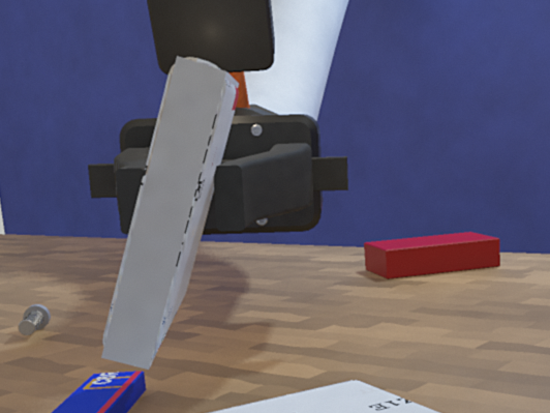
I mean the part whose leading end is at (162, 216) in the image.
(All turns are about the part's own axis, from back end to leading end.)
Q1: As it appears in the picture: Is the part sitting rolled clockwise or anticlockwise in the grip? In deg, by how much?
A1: 18.5° clockwise

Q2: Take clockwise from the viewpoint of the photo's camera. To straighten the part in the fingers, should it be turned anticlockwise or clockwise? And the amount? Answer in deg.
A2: 18.5° anticlockwise

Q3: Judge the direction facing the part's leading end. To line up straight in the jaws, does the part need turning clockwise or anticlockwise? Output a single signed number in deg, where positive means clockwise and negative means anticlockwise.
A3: -18.5
